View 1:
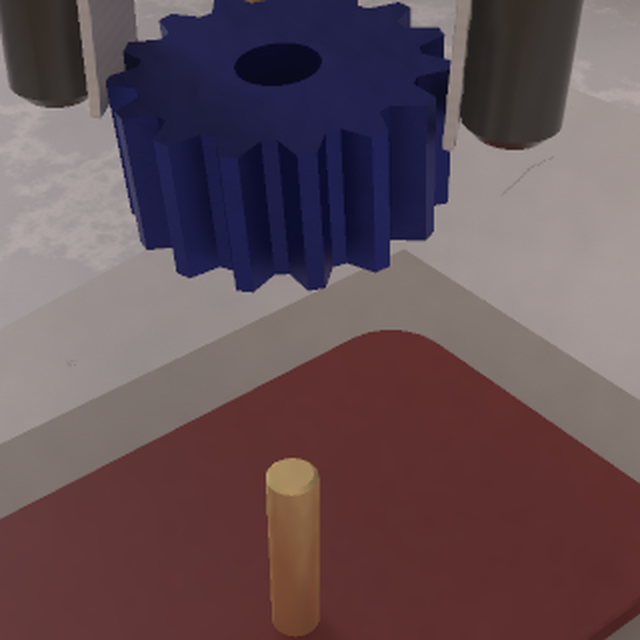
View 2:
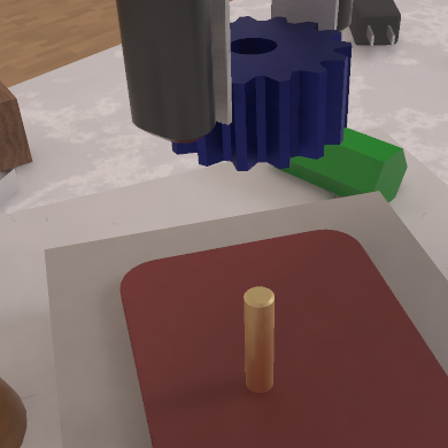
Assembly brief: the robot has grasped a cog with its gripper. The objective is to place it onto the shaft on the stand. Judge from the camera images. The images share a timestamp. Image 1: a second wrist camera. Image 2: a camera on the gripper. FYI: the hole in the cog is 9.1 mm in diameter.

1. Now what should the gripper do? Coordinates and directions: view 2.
Swing the cog's top 3.7° towards the camera, pivoting on its bottom. Move the cog 0.8 mm right. Then push it straight on.
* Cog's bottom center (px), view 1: (289, 194)
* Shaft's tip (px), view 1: (292, 473)
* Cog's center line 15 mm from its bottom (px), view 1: (278, 70)
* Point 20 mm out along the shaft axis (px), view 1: (289, 360)
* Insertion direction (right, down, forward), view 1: [0.02, 0.72, 0.69]
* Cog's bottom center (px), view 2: (254, 127)
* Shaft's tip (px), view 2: (259, 294)
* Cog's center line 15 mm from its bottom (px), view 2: (252, 49)
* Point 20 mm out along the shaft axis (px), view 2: (259, 227)
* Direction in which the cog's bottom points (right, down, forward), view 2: [0.03, 0.79, 0.61]
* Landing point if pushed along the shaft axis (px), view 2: (255, 295)
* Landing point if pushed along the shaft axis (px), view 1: (295, 476)
